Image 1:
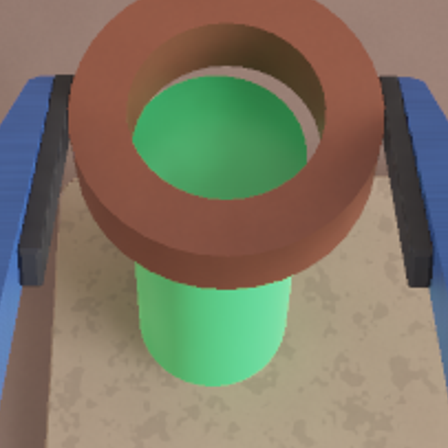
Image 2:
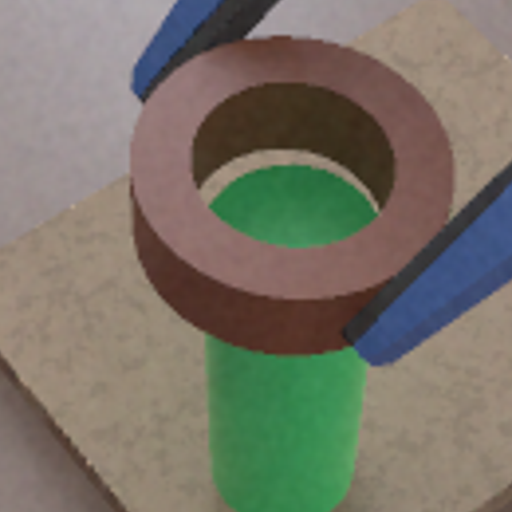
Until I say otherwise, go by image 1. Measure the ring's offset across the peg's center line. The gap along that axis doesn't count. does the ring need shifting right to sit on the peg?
no
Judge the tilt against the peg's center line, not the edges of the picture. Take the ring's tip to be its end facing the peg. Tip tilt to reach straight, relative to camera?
2.8° toward the camera.
